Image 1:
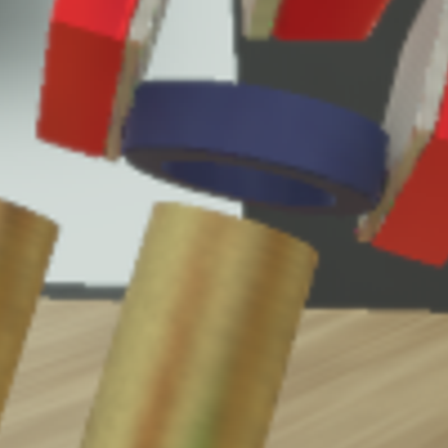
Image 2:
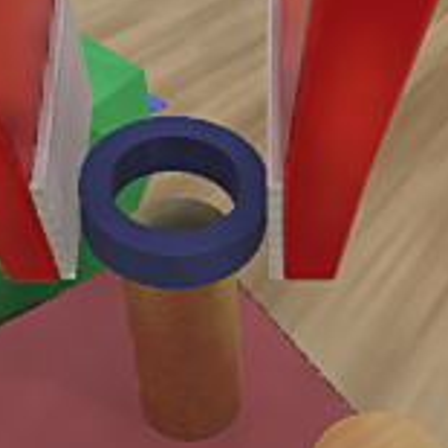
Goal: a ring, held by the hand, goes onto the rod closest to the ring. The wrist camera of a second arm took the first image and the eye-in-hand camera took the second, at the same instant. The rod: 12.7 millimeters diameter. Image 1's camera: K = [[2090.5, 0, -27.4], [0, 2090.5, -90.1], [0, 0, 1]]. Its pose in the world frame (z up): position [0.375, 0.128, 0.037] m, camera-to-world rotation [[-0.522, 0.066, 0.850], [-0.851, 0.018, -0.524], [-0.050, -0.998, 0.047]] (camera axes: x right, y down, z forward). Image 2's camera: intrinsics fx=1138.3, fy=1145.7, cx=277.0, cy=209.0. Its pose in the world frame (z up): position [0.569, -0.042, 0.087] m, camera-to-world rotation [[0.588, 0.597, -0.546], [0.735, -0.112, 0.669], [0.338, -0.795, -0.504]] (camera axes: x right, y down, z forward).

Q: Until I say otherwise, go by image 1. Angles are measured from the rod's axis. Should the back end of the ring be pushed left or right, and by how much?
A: Right, 6°
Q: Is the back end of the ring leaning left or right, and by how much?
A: Left, 6°
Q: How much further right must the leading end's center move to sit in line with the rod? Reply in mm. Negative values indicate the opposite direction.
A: 0.0
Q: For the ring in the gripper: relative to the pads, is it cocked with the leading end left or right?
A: right
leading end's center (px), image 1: (247,184)
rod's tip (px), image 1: (234,230)
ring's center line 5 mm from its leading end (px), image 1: (259,119)
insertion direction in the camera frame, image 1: [-0.31, 0.91, -0.26]
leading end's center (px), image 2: (174,217)
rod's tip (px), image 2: (175,241)
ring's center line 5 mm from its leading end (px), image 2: (175,184)
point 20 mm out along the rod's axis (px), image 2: (161,100)
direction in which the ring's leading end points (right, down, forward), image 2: [-0.10, 0.67, 0.73]
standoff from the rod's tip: 3.6 mm
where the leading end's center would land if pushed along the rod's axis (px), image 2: (176,240)
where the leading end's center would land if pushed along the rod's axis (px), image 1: (234,229)
